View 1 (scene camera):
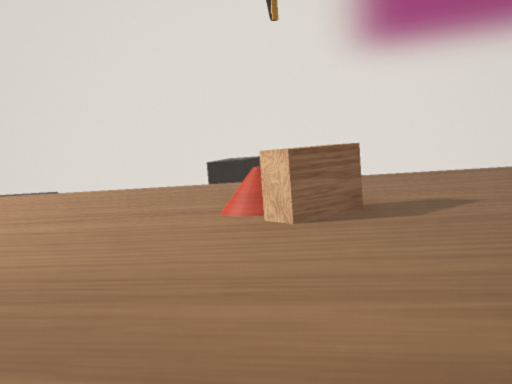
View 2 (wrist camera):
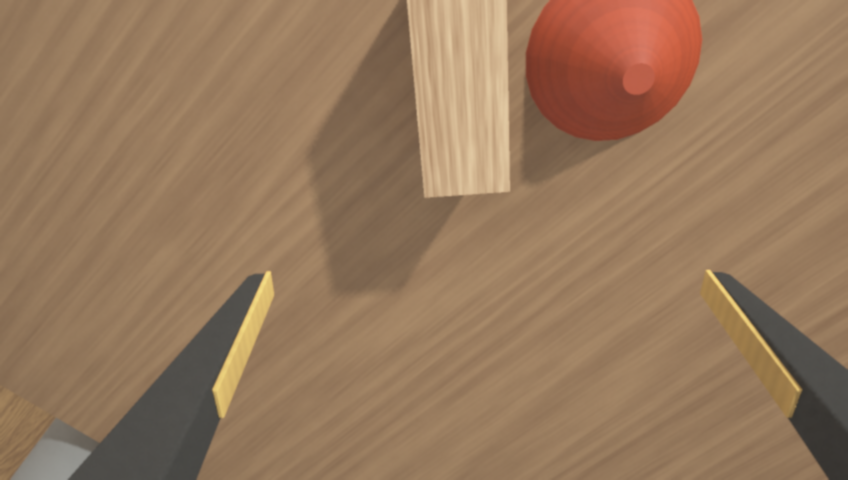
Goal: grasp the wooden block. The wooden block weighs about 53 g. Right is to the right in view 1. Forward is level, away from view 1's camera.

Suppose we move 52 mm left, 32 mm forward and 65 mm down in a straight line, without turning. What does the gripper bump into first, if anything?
Nothing
